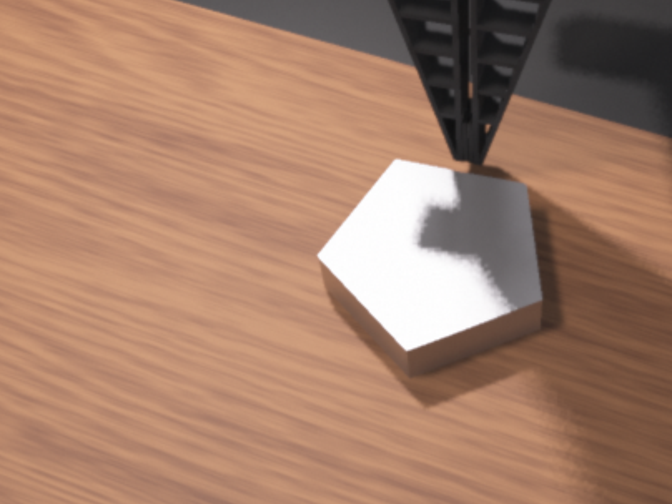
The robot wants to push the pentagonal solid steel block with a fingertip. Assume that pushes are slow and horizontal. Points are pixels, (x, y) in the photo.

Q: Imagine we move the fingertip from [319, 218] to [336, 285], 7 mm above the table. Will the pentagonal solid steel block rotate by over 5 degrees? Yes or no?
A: Yes
